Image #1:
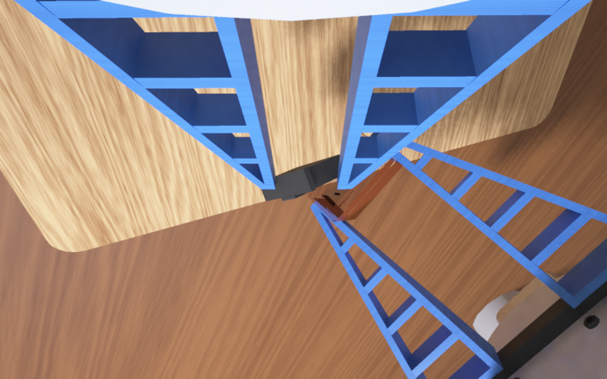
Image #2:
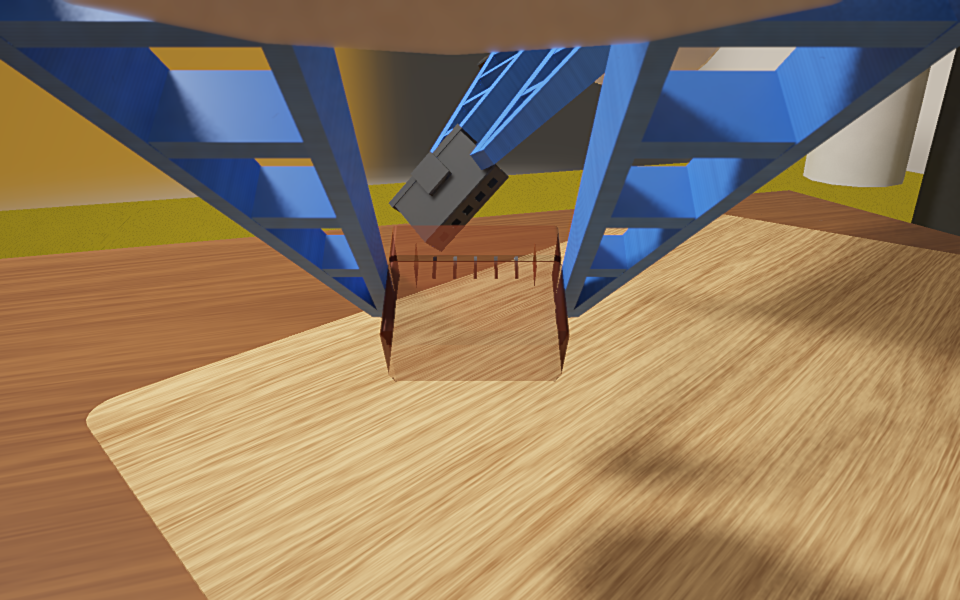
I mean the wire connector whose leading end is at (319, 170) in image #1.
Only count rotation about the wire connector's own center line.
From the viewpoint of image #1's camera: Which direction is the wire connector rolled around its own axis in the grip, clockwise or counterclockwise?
Counterclockwise
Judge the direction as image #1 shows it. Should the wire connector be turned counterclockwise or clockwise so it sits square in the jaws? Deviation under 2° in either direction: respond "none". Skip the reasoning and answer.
Clockwise
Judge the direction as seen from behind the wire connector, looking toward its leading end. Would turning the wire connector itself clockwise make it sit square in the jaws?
Yes
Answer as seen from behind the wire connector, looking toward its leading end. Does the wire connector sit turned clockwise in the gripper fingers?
No
